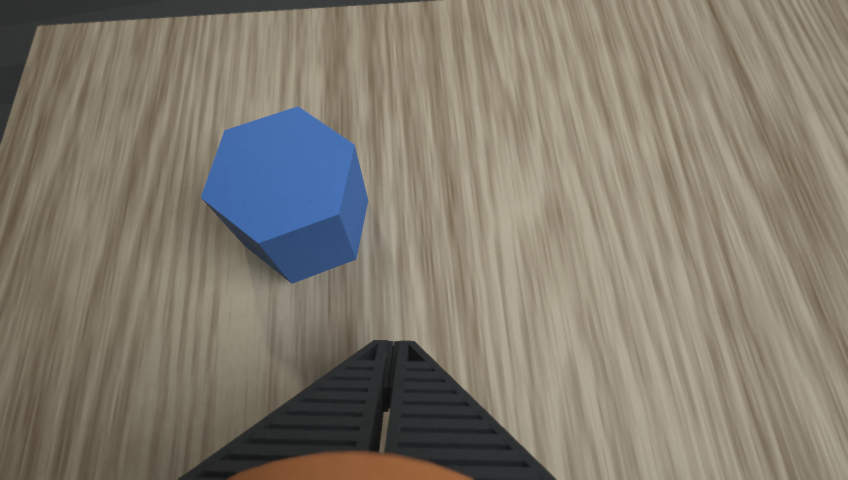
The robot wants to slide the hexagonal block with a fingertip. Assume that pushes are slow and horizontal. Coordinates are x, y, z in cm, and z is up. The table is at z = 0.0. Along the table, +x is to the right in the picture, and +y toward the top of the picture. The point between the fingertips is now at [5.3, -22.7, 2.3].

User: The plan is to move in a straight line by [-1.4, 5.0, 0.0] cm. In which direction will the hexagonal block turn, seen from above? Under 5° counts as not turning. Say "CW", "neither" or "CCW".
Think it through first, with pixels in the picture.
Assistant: The push goes from [394, 352] to [353, 190].
In the picture, it goes mostly up.
The center of mass is at [294, 199]. Projected to the push's height, it's at [290, 190].
The push's line passes right of the center of mass.
Pushing up, right of the center of mass, turns it counterclockwise.
Answer: CCW
